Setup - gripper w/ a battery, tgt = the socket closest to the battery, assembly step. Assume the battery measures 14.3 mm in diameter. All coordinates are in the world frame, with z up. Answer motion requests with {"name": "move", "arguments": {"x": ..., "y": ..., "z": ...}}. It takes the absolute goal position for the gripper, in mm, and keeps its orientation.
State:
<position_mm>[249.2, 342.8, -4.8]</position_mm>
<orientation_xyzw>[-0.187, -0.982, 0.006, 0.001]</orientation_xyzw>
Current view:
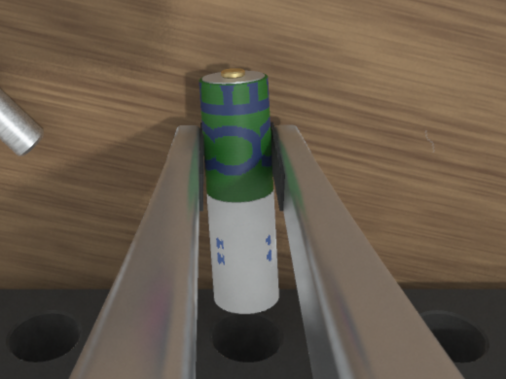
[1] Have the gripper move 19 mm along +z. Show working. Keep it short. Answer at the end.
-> Now at [249.2, 342.8, -4.8]
Move by [0.0, 0.0, 19.0]
x: 249.2 + 0.0 = 249.2
y: 342.8 + 0.0 = 342.8
z: -4.8 + 19.0 = 14.2
So: {"name": "move", "arguments": {"x": 249.2, "y": 342.8, "z": 14.2}}

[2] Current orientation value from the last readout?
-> [-0.187, -0.982, 0.006, 0.001]
